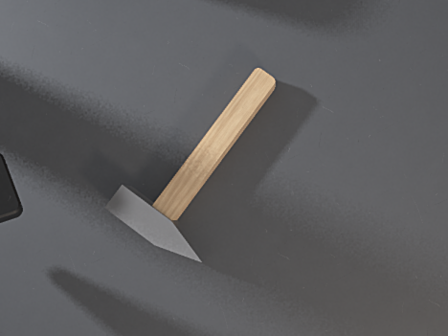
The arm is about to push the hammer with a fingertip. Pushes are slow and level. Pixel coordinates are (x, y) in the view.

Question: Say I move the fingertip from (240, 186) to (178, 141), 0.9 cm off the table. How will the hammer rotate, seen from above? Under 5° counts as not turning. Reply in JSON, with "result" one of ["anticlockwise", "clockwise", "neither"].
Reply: {"result": "anticlockwise"}
